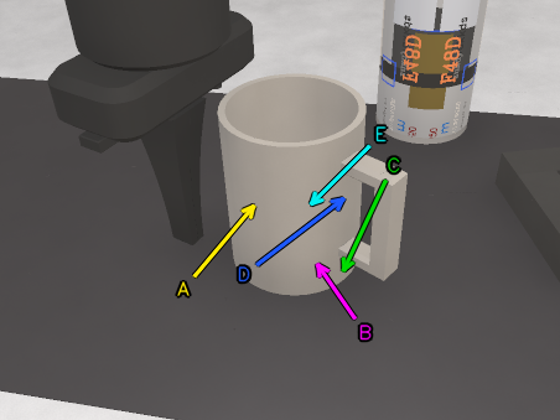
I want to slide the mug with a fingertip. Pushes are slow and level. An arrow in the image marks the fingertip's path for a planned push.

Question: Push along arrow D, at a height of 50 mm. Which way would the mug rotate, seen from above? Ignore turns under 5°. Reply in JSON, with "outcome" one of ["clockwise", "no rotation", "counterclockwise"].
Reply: {"outcome": "counterclockwise"}
